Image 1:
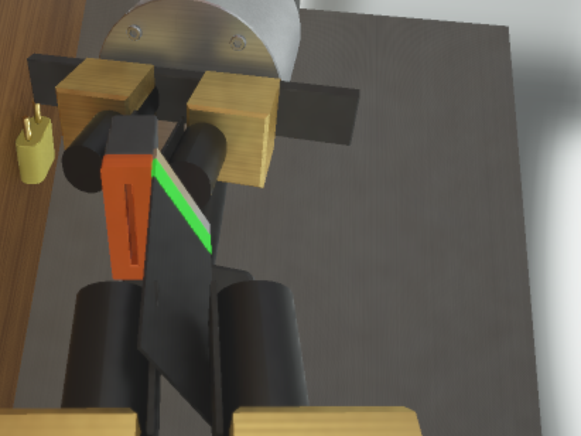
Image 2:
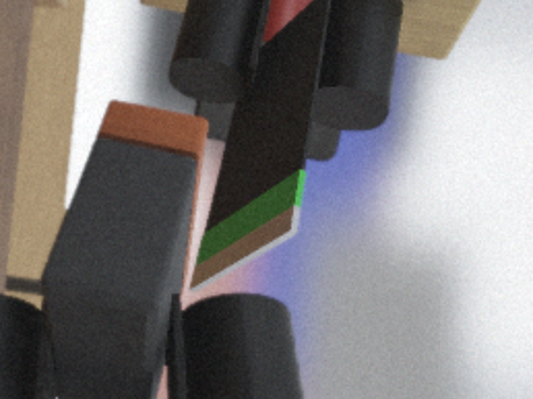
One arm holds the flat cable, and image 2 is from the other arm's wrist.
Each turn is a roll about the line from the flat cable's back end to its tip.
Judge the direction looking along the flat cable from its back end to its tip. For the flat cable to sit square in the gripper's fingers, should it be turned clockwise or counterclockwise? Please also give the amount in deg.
28.6 degrees clockwise

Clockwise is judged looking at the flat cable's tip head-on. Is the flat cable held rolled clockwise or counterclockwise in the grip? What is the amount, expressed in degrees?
28.6 degrees clockwise

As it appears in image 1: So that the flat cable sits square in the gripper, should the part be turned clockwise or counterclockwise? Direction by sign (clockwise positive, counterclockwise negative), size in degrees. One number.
28.6
